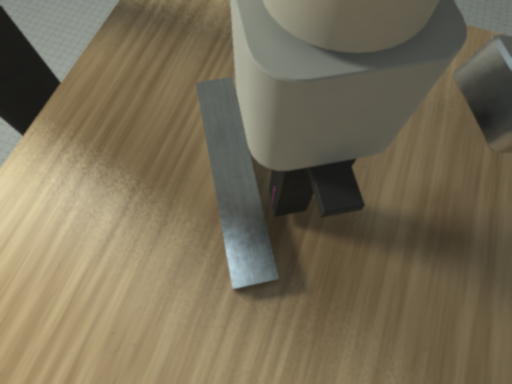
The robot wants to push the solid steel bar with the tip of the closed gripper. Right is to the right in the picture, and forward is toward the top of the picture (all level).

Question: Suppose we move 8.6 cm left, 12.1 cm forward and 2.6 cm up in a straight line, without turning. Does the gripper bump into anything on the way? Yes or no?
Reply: Yes
